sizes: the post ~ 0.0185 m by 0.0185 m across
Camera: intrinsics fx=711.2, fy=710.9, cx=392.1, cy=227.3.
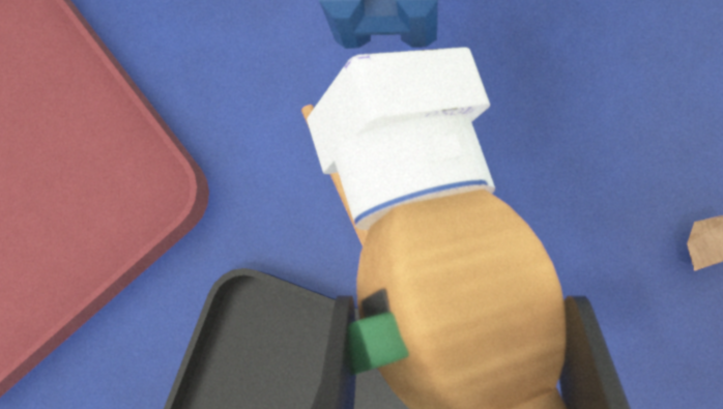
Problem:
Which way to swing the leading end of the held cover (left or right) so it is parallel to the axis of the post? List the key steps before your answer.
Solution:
Leading end at [385, 84]
50 mm back along its center line: [479, 363]
If it were straight, that would be at [384, 375]
The difference has a component of 93.1 px right
At about 6.07 px/mm, that's 93.1 / 6.07 = 15.3 mm
Its back end leans asin(15.3 / 50) = 18° that way, so its leading end points left
Answer: Right
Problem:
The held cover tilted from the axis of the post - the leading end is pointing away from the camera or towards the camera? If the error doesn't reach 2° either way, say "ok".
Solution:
Away
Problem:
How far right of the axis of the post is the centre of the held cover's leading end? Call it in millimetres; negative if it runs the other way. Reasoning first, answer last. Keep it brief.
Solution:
Leading end at [385, 84], post at [382, 33]
Gap along the axis ≈ 7.3 mm
Pushed straight on, it lands at [385, 43]
Its miss has a component of 3.3 px right
Scale that way ≈ 5.84 px/mm
Offset = 3.3 / 5.84 = 0.6 mm
Answer: 0.6
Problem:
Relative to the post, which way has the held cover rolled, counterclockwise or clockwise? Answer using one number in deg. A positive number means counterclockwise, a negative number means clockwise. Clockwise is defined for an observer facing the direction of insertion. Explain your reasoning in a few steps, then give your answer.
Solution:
Across its leading end, its midline runs from [325, 90] to [440, 79]
Matched to the post, that would run from [322, 105] to [448, 63]
So it's rolled about 30° clockwise
Answer: -30
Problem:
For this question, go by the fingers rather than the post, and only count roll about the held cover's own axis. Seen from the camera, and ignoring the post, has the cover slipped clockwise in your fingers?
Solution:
Yes
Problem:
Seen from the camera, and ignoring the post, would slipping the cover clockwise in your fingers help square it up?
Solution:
No
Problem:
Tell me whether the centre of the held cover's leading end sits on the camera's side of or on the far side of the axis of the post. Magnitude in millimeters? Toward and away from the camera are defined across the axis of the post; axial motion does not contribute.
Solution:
Far side, 4.9 mm
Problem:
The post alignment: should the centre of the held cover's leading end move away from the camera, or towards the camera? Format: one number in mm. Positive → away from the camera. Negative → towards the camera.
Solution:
-4.9
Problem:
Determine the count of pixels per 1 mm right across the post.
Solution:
6.0
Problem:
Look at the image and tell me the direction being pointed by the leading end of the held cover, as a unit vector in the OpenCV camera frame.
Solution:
[-0.30, -0.93, 0.19]
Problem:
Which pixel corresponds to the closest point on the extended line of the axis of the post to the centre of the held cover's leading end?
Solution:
[382, 76]
